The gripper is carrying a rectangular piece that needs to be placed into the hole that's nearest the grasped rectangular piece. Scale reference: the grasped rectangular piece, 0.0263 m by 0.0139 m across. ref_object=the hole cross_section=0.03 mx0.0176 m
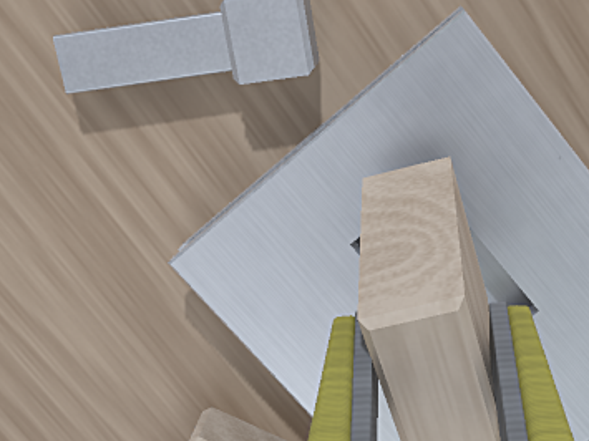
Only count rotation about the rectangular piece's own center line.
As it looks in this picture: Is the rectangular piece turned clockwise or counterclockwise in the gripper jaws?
Counterclockwise

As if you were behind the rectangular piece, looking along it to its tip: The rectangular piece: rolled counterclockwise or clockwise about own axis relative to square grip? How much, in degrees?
11° counterclockwise
